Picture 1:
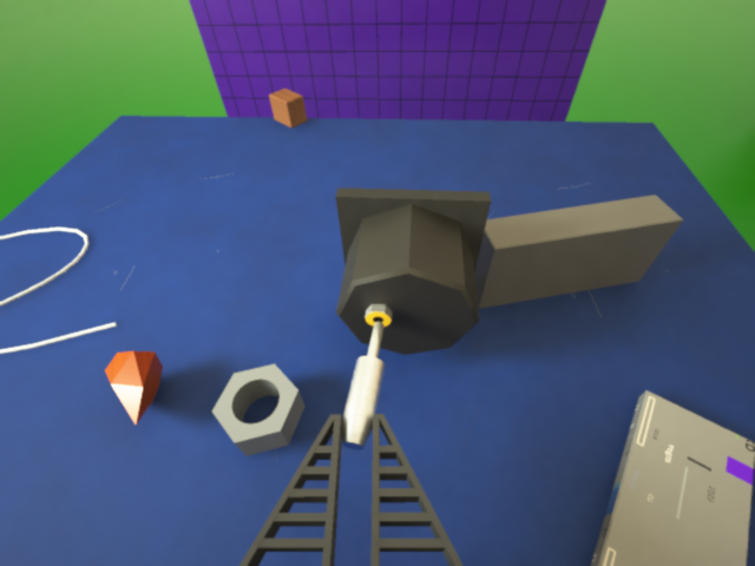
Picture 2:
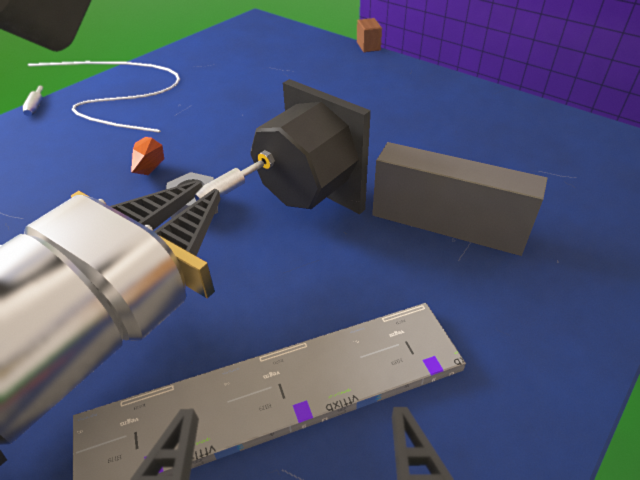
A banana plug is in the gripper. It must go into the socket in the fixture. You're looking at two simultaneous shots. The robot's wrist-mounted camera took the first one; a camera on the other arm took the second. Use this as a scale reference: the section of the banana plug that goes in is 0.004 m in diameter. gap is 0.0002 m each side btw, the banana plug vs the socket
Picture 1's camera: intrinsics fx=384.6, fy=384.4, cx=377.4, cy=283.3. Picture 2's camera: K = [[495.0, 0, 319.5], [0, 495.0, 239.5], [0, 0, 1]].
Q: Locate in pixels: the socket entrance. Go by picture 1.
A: [378, 319]

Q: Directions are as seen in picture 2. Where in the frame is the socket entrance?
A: [263, 161]

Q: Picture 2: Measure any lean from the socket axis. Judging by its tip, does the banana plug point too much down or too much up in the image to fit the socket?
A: down

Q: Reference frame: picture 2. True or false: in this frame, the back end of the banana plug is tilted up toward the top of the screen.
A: True

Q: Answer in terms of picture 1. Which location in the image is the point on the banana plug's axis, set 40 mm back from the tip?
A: [358, 422]

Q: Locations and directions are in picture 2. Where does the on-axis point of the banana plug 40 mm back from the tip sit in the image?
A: [208, 193]

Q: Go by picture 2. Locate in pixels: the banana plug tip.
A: [262, 162]

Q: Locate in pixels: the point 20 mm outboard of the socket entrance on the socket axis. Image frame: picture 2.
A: [240, 176]

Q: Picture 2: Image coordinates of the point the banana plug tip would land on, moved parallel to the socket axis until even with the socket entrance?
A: [264, 161]

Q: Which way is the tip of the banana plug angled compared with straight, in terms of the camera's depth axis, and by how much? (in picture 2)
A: Toward the camera, 4°

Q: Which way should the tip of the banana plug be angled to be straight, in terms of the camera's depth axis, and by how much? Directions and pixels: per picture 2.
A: Away from the camera, 4°

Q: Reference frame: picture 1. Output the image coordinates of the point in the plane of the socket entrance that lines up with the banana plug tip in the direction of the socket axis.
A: [379, 319]

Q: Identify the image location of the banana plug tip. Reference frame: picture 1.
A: [379, 323]

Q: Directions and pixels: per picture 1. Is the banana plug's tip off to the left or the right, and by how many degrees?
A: The right, 5°

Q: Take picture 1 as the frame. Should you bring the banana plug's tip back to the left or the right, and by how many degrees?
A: The left, 5°

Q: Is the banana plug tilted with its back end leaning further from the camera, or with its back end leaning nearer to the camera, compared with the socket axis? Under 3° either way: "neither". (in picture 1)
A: neither
